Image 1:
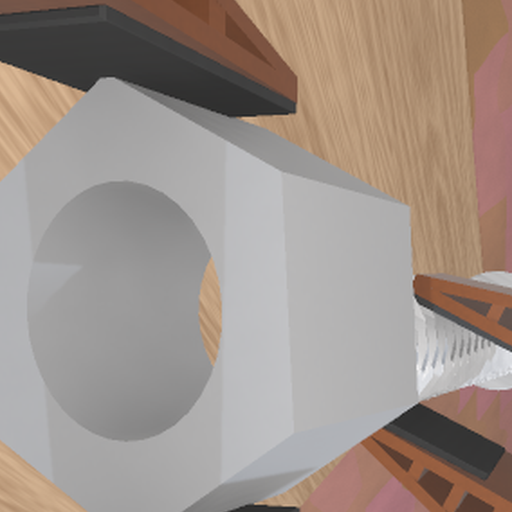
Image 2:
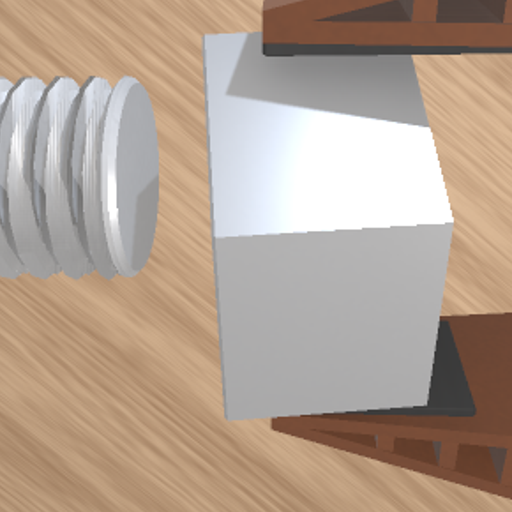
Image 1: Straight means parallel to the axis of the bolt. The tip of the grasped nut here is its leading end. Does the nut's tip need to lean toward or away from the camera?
It needs to lean away from the camera.

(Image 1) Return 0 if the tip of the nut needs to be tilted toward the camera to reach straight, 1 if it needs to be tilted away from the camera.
1

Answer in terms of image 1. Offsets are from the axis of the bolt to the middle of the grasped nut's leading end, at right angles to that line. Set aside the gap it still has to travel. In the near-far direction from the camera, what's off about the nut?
It's too near the camera.

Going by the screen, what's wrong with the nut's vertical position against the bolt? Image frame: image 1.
It's high

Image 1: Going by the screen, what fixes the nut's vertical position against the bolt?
Bring it lower

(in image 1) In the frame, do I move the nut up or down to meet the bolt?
down
